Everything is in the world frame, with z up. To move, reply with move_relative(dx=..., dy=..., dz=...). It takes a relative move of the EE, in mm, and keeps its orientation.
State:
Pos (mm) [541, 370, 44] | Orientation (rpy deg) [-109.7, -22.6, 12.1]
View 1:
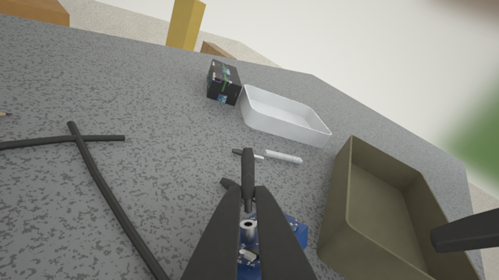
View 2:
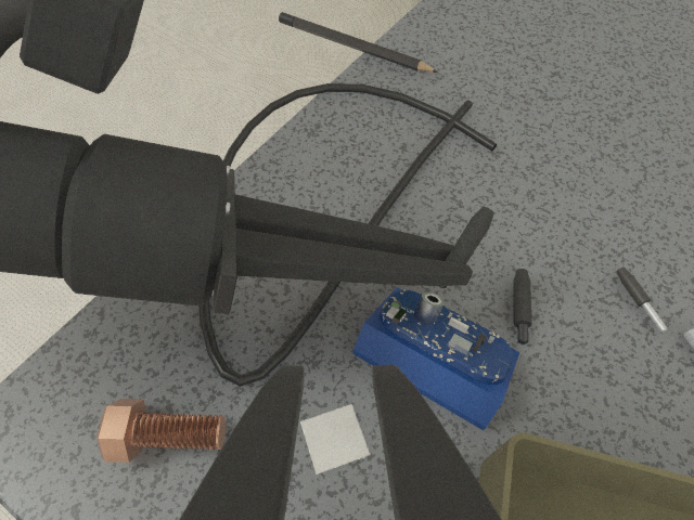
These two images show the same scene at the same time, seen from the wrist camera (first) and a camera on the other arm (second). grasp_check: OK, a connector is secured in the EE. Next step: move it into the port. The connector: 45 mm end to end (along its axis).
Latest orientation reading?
[-109.7, -22.6, 12.1]
